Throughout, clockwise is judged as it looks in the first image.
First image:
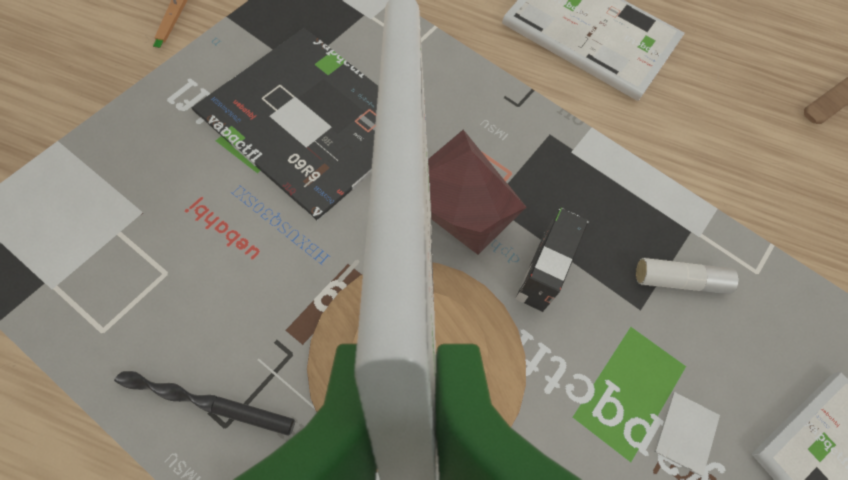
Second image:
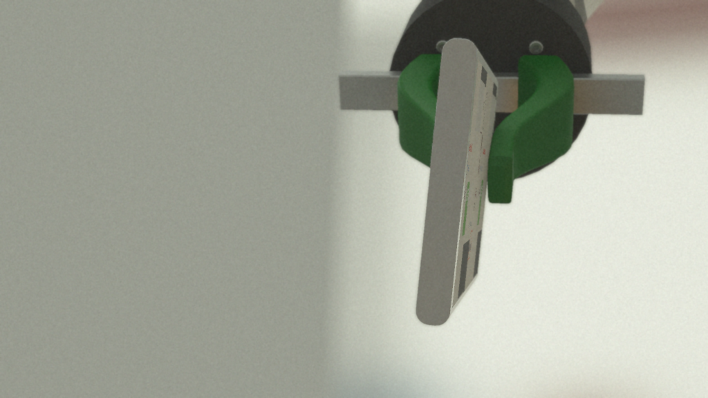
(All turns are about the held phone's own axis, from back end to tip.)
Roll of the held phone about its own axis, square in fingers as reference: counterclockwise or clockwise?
Counterclockwise
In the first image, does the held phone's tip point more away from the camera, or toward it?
Away
